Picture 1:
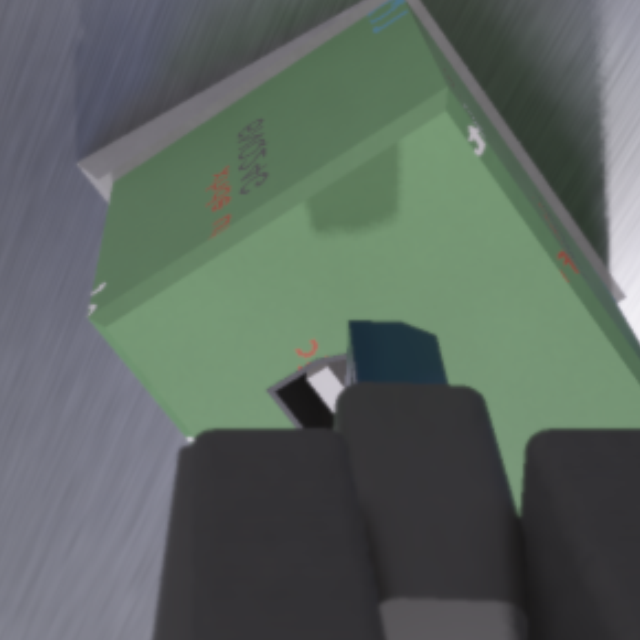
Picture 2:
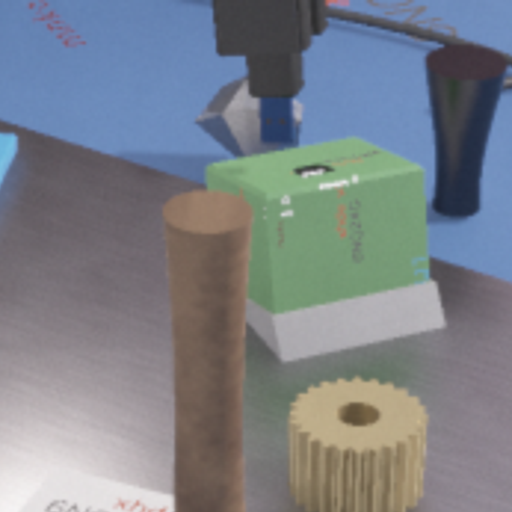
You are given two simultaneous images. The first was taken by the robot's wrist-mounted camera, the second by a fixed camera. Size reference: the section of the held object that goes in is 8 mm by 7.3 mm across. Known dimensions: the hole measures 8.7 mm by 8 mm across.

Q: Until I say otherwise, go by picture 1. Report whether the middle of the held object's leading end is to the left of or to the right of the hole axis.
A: right
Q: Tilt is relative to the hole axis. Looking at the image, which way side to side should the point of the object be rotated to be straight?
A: Left
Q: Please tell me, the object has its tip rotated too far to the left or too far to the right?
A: Too far to the right.
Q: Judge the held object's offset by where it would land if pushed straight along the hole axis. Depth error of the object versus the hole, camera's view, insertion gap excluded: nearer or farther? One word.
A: nearer
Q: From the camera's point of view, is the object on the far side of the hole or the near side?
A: The near side
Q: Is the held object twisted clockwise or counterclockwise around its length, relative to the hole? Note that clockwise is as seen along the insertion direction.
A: clockwise
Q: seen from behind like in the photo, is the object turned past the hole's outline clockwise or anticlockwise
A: clockwise
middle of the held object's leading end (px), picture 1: (390,361)
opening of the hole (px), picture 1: (338,403)
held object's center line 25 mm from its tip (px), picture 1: (429,582)
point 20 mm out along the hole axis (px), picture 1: (362,559)
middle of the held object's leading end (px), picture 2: (279,139)
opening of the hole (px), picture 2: (312,170)
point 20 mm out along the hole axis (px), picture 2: (306,89)
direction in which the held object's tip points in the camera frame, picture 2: [0.05, 0.85, 0.53]
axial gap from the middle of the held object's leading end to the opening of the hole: 6.9 mm
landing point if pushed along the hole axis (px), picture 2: (281,167)
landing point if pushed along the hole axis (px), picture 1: (380,318)
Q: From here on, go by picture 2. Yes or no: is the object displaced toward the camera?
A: No
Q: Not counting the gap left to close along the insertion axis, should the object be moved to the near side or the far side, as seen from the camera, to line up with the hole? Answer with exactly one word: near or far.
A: near
